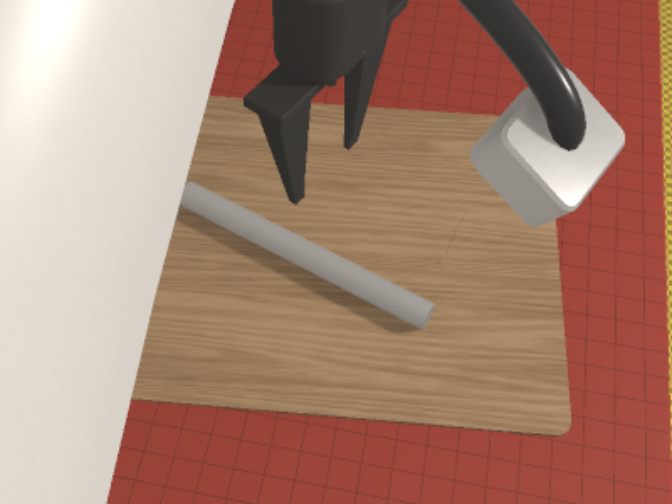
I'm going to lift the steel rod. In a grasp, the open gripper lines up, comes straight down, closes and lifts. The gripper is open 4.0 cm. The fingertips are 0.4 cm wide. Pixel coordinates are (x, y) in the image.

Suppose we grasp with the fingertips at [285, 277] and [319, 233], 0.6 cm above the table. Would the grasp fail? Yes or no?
No
